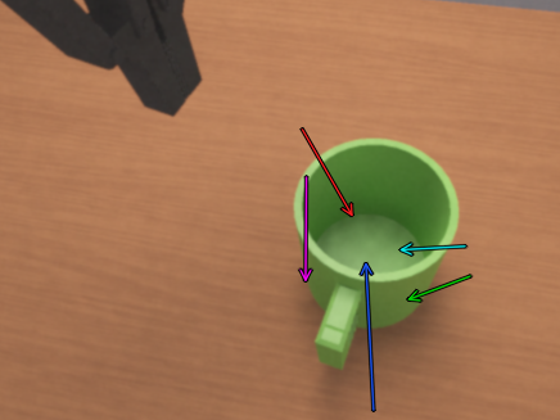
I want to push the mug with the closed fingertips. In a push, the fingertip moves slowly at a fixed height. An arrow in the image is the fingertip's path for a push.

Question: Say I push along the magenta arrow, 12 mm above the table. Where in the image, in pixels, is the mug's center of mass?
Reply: [367, 253]

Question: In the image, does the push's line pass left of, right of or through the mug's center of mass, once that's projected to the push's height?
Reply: Left of it

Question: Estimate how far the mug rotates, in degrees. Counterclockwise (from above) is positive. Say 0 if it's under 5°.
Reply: 42
